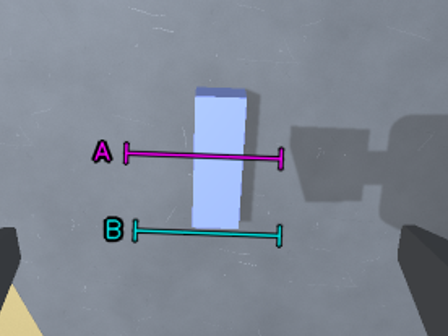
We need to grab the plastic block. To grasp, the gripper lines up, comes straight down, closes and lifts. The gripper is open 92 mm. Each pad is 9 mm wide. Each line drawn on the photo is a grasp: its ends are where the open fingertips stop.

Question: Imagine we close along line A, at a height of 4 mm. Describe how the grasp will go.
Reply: It's held firmly, and lifts cleanly.
